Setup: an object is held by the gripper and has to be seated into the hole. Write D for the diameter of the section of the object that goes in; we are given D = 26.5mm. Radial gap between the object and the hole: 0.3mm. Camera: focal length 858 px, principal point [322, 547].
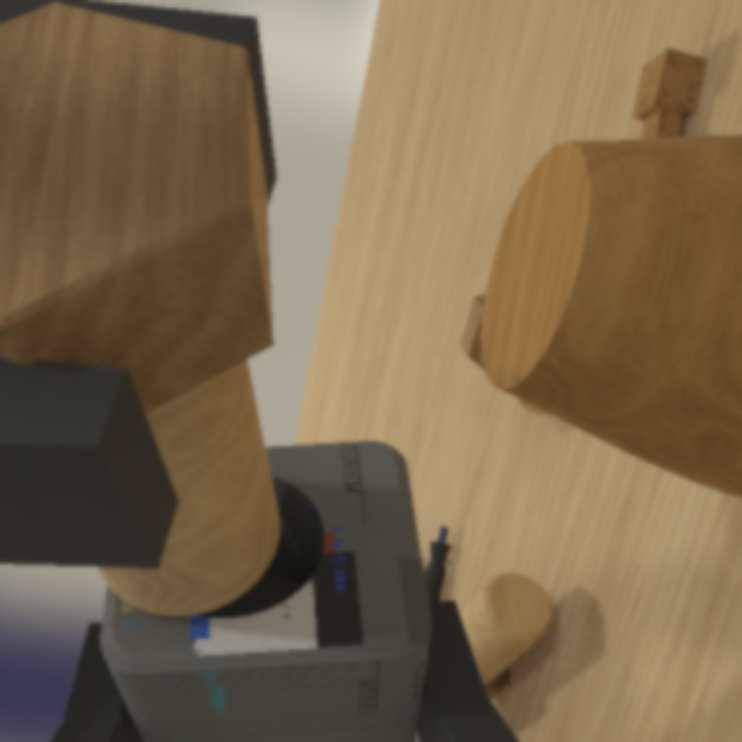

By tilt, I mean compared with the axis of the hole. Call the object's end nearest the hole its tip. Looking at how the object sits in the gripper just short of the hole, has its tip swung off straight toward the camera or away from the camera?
Its tip has swung 7° away from the camera.
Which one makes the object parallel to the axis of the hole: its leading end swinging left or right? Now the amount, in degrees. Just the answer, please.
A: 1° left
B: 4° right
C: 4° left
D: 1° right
C
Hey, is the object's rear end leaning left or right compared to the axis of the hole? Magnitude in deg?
left, 4°
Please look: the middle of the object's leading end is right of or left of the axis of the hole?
left
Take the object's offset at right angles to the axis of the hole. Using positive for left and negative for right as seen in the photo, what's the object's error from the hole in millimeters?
+6.0 mm
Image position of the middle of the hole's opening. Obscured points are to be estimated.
[232, 539]
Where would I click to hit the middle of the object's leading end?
[189, 537]
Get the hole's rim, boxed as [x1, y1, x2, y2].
[139, 470, 324, 618]
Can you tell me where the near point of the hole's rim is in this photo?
[249, 615]
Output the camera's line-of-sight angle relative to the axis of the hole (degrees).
38°
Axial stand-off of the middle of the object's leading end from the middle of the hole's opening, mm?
1.9 mm
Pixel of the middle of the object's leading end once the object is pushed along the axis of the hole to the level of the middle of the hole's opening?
[191, 545]
